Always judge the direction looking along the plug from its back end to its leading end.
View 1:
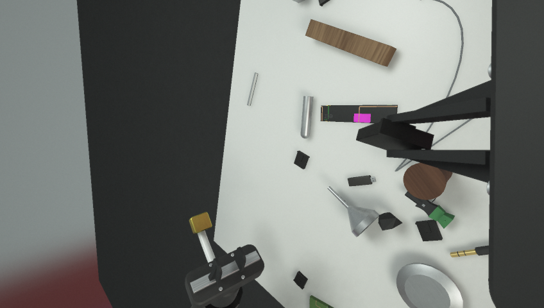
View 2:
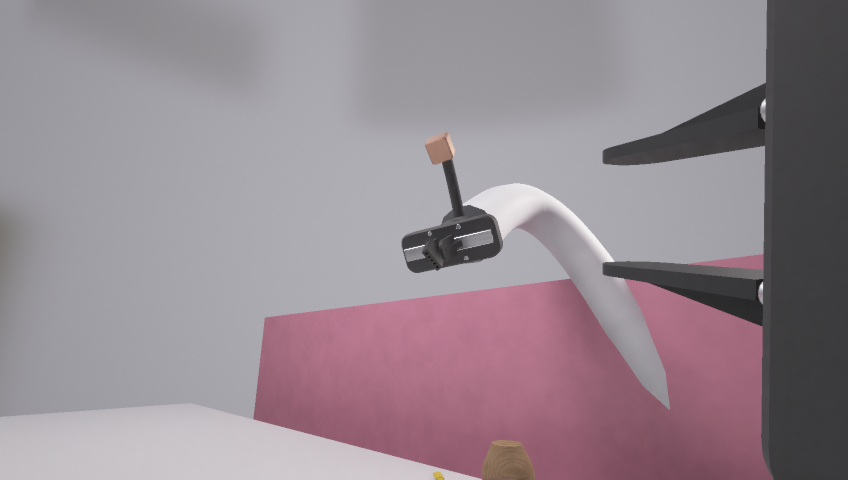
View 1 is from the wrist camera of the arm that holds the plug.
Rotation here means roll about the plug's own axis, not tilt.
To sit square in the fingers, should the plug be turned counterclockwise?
yes
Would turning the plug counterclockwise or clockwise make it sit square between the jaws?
counterclockwise
